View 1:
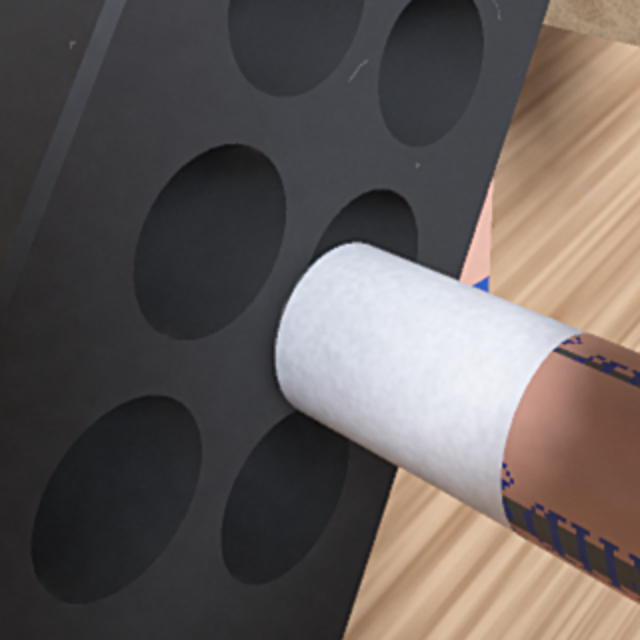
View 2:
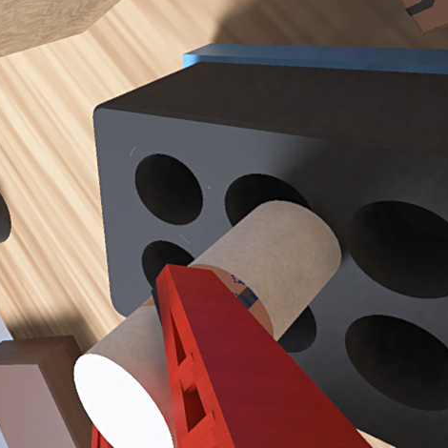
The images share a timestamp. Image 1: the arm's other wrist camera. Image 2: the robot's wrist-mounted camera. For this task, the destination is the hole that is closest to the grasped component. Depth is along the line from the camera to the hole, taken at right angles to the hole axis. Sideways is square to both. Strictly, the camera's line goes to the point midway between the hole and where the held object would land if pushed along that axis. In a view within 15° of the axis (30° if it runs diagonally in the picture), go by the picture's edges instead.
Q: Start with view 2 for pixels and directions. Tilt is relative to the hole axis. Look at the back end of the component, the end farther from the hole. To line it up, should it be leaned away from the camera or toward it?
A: Toward it
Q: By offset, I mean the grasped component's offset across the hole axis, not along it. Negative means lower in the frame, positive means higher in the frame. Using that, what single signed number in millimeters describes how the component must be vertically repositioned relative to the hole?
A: +5.3 mm
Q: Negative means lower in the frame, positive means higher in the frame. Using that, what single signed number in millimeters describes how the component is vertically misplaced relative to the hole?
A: -5.3 mm
